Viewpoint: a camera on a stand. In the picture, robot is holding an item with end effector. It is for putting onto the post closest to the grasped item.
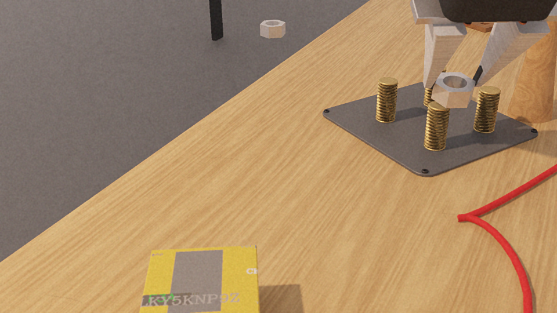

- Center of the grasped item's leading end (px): (451, 98)
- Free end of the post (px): (439, 105)
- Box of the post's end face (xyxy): [429, 100, 449, 109]
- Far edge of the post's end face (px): (440, 101)
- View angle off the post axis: 66°
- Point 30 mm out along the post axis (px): (444, 65)
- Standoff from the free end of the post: 4 mm
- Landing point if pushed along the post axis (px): (450, 103)
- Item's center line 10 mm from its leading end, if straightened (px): (453, 85)
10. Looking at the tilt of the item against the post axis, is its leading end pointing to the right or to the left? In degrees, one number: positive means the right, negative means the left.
-4
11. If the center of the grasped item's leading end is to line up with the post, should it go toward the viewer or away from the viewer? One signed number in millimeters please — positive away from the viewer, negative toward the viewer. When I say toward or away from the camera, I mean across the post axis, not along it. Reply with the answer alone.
-5
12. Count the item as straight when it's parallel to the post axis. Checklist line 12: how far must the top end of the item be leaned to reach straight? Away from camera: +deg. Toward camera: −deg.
9°
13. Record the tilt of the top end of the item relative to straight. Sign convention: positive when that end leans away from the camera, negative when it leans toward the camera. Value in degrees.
-9°
